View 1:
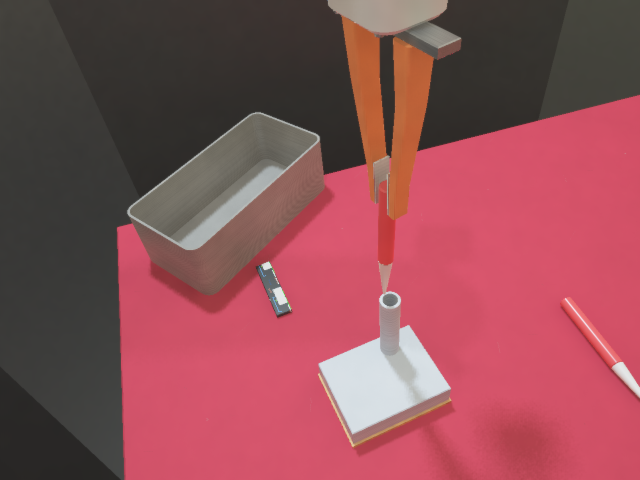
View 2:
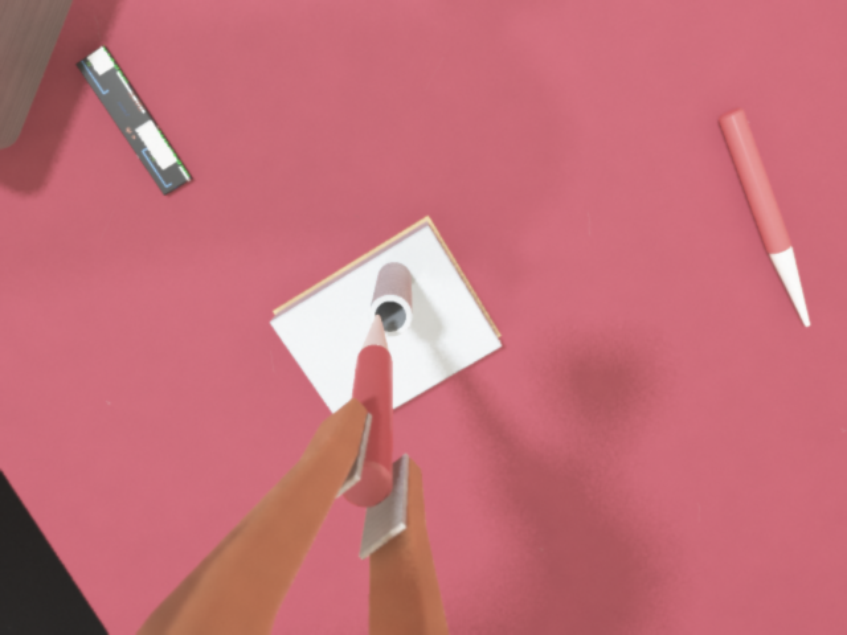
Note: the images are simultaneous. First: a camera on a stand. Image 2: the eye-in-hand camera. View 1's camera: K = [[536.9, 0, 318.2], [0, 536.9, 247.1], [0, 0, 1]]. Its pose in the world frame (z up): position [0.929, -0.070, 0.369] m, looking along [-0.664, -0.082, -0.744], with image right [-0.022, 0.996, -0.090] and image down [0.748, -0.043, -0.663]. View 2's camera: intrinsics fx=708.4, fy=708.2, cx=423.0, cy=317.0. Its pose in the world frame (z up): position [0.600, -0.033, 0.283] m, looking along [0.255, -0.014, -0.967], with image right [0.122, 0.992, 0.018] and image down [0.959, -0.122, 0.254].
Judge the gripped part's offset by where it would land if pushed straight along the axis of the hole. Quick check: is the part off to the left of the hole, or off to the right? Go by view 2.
It's off to the left.

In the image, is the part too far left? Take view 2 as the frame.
Yes

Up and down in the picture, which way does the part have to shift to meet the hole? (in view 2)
Down

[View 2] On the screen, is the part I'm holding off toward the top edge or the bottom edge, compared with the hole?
top

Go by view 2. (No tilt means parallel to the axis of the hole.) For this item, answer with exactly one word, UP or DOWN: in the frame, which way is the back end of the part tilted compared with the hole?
DOWN

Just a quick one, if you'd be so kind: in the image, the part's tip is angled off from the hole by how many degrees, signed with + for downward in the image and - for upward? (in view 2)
-3°

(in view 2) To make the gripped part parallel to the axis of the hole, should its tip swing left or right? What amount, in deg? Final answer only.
1° right

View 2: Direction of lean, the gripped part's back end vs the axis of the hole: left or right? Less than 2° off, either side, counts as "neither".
neither
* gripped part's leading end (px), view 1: (384, 293)
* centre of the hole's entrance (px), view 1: (390, 299)
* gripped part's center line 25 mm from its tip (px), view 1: (384, 275)
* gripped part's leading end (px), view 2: (377, 317)
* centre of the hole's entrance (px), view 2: (390, 316)
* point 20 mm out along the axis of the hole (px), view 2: (388, 330)
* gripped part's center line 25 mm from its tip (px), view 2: (376, 339)
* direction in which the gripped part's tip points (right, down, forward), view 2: [-0.04, -0.31, 0.95]
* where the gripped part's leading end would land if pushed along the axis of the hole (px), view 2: (378, 313)
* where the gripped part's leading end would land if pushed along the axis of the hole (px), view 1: (384, 298)
